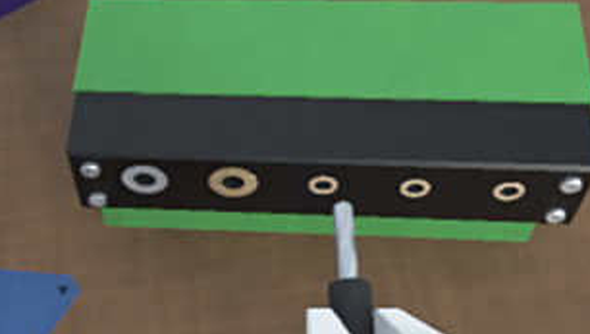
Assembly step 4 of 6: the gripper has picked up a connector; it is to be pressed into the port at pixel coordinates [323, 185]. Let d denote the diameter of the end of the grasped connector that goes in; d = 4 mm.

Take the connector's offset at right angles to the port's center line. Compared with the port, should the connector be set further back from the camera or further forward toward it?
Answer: Further back
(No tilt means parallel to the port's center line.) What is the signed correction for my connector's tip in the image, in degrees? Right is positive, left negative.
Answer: 4°
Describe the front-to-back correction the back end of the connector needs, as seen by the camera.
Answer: Leaning toward the camera
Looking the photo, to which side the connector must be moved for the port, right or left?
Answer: Left
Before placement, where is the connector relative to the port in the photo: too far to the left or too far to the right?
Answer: It's too far to the right.
